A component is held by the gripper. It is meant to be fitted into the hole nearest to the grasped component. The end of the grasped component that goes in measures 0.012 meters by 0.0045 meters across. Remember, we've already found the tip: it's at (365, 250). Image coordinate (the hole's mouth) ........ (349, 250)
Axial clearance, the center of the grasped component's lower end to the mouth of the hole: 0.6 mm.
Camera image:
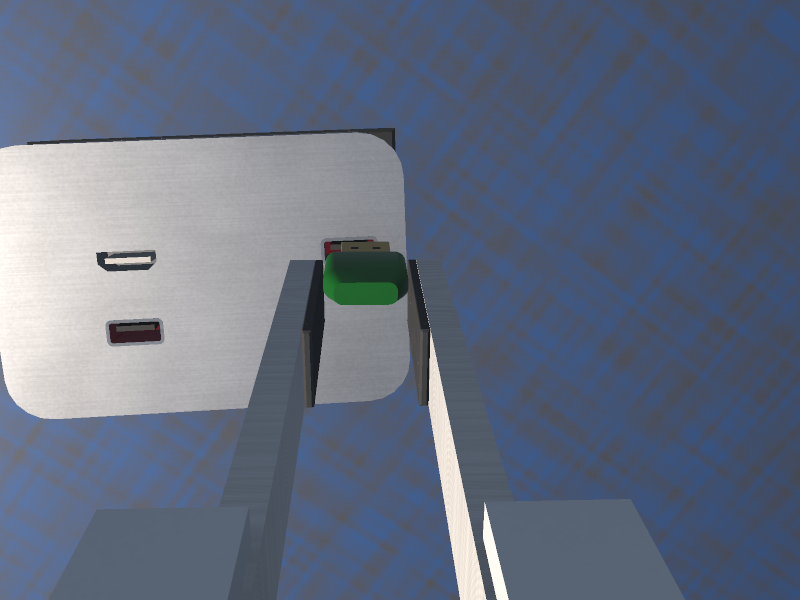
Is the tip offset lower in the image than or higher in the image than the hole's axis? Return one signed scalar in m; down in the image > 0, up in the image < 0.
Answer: -0.0002
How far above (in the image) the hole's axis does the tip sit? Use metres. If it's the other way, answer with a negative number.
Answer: 0.0002
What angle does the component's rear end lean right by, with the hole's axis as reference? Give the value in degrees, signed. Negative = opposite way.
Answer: -1
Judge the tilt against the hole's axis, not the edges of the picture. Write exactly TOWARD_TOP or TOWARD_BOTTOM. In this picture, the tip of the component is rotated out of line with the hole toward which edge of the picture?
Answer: TOWARD_TOP
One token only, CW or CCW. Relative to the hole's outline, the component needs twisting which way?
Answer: CCW
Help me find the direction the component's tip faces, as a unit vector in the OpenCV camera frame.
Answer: [-0.04, -0.35, 0.93]
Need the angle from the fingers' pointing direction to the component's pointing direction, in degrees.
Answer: 0 deg
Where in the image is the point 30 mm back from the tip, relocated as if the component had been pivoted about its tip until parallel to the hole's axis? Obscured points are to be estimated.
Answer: (369, 271)
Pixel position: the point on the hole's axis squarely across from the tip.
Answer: (349, 250)
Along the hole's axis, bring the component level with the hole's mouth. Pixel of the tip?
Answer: (365, 249)
